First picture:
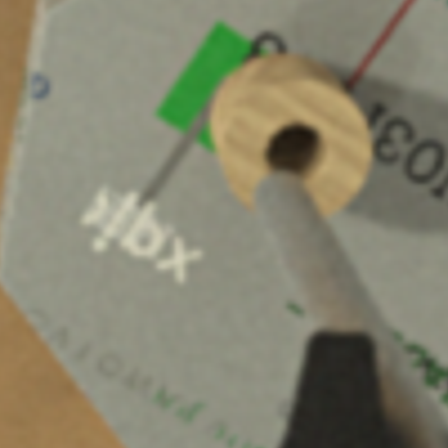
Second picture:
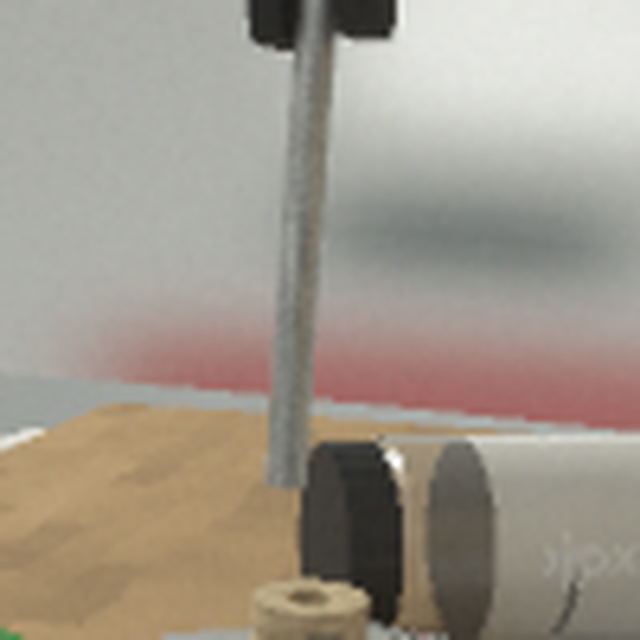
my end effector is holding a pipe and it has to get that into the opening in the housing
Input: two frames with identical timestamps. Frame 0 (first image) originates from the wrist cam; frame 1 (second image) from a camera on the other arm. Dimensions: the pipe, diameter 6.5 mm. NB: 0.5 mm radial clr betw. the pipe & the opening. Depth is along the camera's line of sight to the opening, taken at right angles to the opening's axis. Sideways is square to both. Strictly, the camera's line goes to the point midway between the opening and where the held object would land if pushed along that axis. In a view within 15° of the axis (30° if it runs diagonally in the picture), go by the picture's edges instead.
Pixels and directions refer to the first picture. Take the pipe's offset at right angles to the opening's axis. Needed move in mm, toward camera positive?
-2.0 mm
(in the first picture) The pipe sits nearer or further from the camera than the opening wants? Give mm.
Nearer, 2.0 mm.
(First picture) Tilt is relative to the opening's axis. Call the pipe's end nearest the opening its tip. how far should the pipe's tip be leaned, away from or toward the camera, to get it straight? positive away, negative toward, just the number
-2°
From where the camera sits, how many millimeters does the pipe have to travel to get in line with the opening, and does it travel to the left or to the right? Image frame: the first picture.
4.1 mm, to the right
